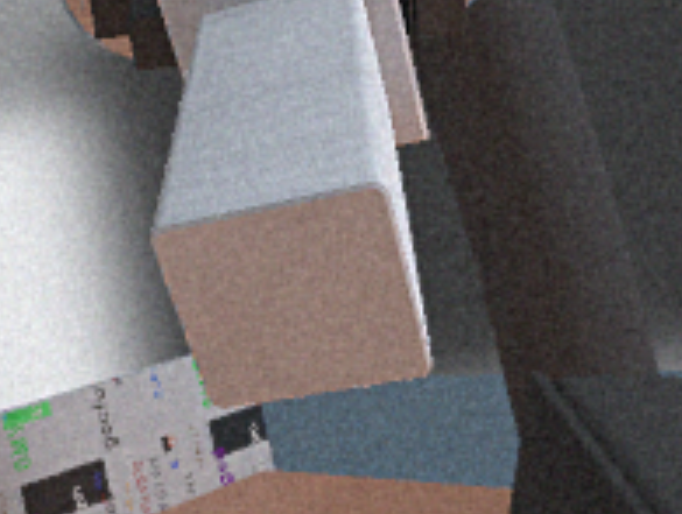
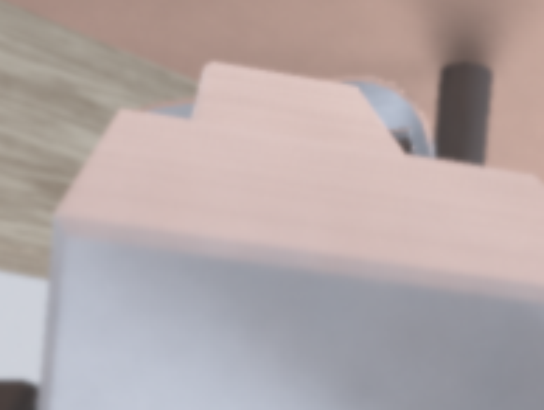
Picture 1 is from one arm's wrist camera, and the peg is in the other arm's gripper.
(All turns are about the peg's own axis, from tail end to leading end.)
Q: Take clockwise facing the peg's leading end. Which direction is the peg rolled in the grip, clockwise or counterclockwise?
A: counterclockwise

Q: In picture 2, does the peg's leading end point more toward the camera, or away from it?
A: away
